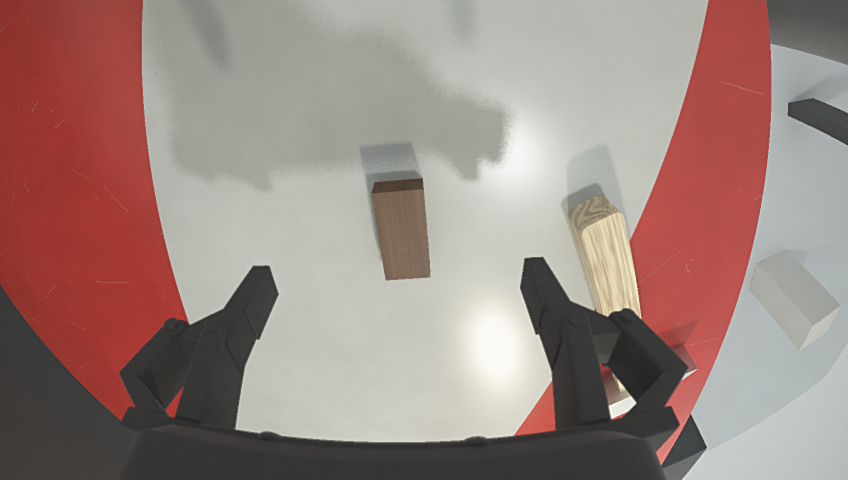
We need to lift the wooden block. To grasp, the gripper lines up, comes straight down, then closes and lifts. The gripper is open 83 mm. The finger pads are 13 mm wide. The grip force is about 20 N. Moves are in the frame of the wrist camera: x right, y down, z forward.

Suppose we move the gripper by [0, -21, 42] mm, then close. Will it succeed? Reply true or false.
true
